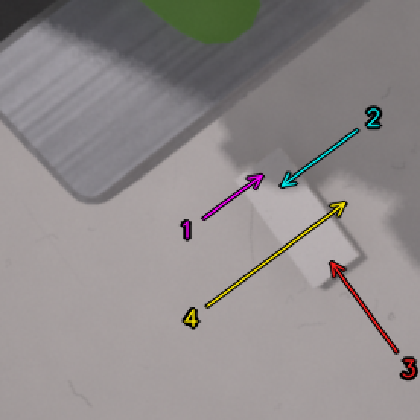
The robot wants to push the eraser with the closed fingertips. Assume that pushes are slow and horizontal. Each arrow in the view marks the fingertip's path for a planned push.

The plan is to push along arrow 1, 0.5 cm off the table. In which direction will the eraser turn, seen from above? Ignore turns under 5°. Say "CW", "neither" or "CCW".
CW

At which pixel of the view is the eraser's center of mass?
(298, 217)

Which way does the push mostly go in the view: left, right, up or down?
right
